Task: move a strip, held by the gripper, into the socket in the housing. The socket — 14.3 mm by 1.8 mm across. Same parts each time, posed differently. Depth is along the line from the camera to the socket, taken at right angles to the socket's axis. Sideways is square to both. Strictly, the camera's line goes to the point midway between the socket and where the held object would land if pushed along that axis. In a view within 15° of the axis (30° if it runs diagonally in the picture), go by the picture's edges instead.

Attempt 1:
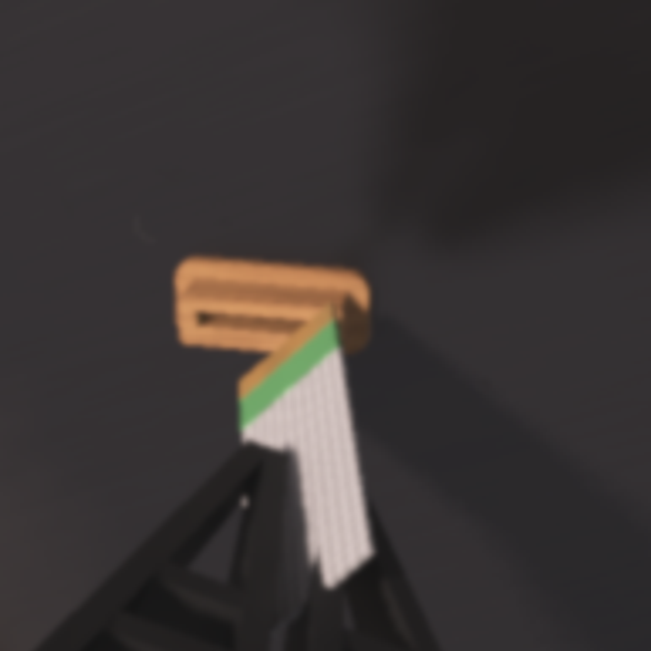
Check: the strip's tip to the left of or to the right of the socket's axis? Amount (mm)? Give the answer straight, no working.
Right, 3.6 mm
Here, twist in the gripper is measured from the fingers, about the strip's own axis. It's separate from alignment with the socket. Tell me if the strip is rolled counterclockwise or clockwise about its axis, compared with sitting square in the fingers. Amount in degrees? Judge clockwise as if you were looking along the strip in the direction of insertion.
Clockwise, 24.3°
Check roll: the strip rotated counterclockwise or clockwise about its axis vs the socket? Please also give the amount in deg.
Counterclockwise, 43.0°
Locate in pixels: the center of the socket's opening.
(260, 326)
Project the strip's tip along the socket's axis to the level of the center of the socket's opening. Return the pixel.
(296, 328)

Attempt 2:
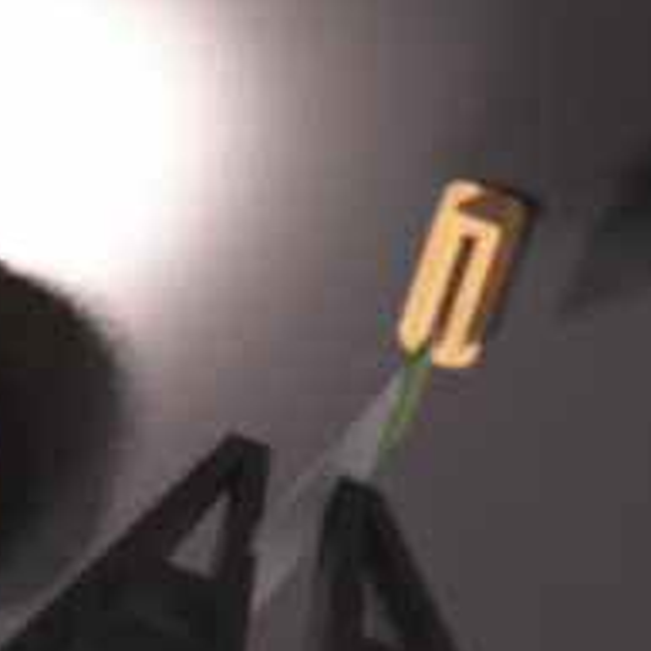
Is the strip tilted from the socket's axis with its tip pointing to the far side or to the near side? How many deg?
Near side, 3.9°
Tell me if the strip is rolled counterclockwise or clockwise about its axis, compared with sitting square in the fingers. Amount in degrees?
Counterclockwise, 6.0°
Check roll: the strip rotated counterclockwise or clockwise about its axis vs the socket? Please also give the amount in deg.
Clockwise, 2.0°
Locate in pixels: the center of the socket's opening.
(452, 290)
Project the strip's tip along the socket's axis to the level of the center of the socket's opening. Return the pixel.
(448, 324)

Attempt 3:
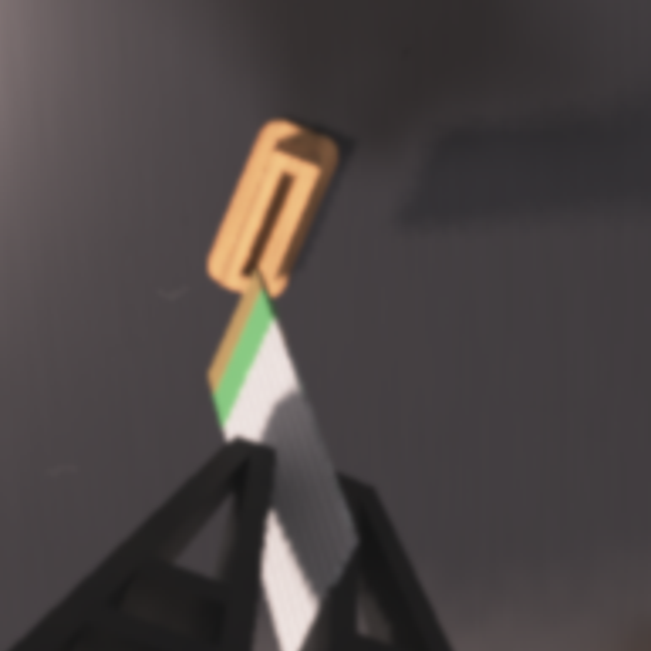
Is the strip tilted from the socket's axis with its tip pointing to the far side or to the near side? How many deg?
Near side, 3.0°
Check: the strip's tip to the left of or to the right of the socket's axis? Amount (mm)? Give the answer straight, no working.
Left, 1.0 mm
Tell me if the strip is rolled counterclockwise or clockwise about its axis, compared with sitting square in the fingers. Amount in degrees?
Clockwise, 0.1°
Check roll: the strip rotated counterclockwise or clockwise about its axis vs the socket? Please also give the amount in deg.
Clockwise, 1.0°
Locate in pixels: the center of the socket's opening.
(268, 226)
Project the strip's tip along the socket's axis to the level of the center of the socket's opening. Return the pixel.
(254, 247)

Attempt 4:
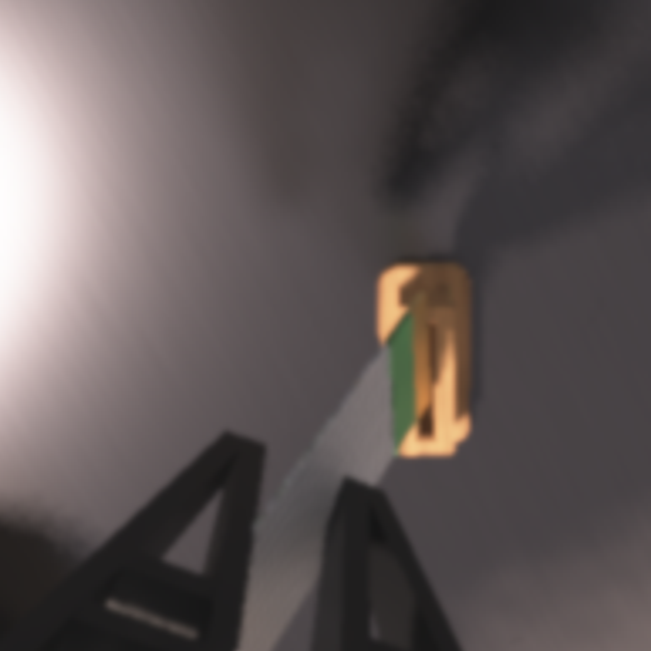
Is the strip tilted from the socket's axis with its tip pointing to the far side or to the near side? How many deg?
Near side, 2.8°
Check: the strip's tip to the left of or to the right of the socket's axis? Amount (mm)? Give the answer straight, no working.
Left, 0.1 mm
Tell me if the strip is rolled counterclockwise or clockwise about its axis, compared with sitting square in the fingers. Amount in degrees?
Counterclockwise, 27.0°
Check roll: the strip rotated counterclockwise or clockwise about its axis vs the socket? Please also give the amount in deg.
Counterclockwise, 1.3°
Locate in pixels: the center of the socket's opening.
(426, 382)
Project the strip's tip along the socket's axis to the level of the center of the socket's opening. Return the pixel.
(424, 343)
